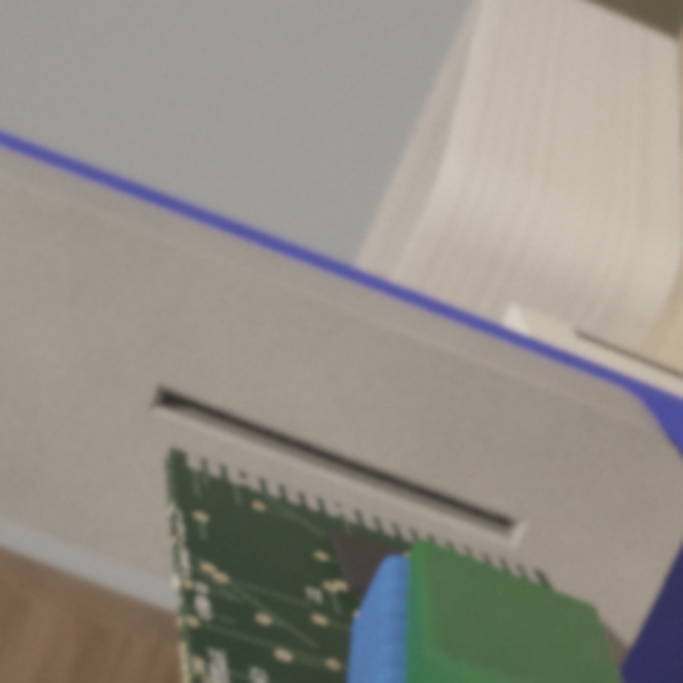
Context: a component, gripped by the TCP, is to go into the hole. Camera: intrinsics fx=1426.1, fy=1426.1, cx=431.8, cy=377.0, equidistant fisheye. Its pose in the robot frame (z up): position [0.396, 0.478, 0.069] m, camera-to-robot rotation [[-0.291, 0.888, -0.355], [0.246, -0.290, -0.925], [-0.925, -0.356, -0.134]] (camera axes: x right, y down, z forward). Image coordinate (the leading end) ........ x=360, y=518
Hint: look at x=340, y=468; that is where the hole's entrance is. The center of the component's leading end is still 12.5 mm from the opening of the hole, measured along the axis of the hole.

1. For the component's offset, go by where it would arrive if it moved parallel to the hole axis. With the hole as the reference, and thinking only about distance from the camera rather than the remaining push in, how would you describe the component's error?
Further from the camera than the target
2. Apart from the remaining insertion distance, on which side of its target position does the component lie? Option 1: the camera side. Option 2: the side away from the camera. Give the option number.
2
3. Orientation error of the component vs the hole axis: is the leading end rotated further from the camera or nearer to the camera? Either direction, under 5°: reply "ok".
ok
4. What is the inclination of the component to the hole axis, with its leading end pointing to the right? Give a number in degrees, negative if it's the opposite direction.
-10
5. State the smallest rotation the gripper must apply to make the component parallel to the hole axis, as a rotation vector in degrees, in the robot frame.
[8, -6, 0]
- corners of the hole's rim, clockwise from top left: x=163, y=391, x=519, y=525, x=512, y=541, x=156, y=408
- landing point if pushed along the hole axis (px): x=361, y=477
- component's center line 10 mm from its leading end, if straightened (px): x=359, y=556
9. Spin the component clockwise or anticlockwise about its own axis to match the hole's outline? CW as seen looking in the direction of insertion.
anticlockwise
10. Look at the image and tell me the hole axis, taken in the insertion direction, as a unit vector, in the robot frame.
[-0.56, -0.83, 0.00]
